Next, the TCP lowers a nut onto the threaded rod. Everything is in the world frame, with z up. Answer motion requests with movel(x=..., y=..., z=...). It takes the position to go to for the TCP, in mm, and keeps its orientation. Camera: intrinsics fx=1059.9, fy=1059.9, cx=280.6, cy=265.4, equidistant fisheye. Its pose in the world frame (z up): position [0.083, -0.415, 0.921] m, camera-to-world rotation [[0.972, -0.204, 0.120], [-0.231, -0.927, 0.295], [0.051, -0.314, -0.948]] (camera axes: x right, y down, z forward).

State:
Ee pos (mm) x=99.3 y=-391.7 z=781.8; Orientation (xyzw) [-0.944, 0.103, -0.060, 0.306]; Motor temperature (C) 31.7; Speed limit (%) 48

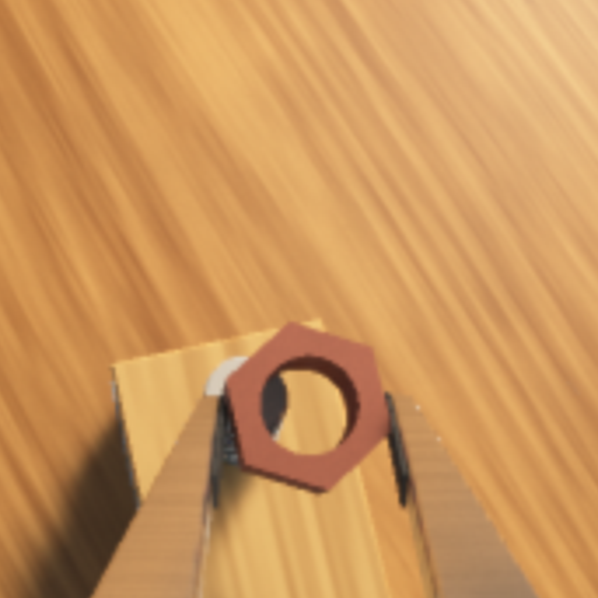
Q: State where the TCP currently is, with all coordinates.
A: x=99.3 y=-391.7 z=781.8
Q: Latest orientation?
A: [-0.944, 0.103, -0.060, 0.306]
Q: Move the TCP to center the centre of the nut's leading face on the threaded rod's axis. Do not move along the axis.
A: movel(x=92.9, y=-387.0, z=781.8)
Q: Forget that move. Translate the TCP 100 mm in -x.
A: movel(x=-0.7, y=-391.7, z=781.8)
